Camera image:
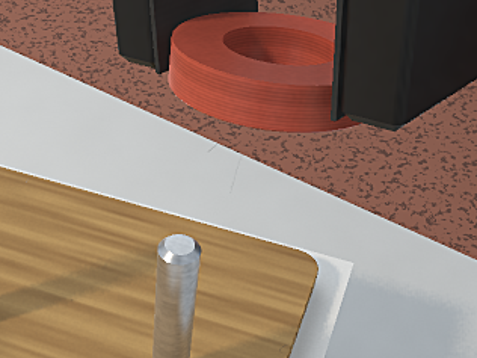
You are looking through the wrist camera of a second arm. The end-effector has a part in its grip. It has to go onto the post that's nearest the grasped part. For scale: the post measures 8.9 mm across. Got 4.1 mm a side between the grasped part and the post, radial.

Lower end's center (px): [273, 89]
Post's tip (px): [179, 244]
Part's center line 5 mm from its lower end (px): [279, 55]
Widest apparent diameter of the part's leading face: 213 px
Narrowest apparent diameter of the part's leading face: 77 px
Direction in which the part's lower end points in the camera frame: [-0.06, 0.79, 0.62]
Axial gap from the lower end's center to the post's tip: 41.7 mm
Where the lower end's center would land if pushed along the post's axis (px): [240, 282]
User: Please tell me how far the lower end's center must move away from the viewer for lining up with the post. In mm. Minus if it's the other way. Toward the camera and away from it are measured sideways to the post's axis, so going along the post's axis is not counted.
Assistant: 8.8
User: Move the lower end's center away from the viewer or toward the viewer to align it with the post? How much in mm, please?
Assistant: 8.8 mm away
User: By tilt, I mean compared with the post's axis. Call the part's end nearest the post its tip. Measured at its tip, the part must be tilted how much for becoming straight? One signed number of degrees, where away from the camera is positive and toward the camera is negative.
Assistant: +11°
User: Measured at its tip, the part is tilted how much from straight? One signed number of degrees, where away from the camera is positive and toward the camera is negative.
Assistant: -11°
